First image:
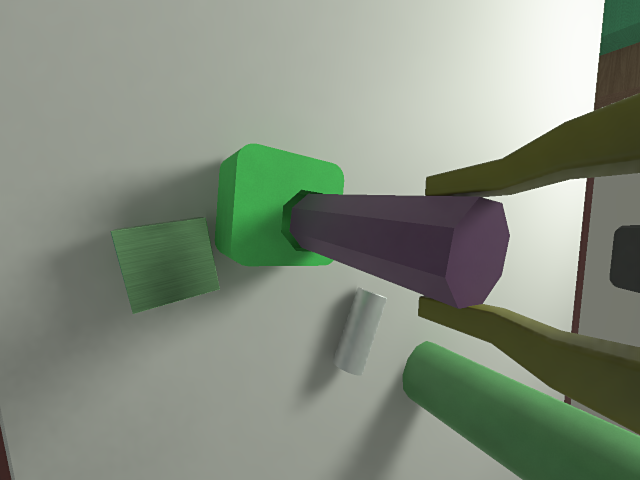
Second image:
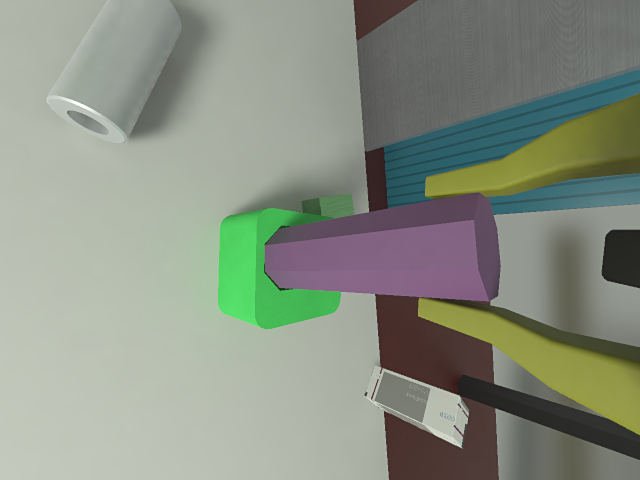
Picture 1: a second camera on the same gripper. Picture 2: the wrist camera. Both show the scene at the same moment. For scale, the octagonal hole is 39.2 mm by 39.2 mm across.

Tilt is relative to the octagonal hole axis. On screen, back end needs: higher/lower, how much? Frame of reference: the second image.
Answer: Lower, 4°
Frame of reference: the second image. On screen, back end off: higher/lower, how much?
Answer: Higher, 4°
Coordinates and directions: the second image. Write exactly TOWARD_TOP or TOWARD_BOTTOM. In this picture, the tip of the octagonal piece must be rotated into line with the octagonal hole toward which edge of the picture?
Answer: TOWARD_TOP
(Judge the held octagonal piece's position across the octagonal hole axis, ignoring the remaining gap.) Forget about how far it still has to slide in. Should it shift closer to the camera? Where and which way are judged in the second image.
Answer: No
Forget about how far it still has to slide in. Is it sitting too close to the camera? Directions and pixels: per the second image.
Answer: Yes
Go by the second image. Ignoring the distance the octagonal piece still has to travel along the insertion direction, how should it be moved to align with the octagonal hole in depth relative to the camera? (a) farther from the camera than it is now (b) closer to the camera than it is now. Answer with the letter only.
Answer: a
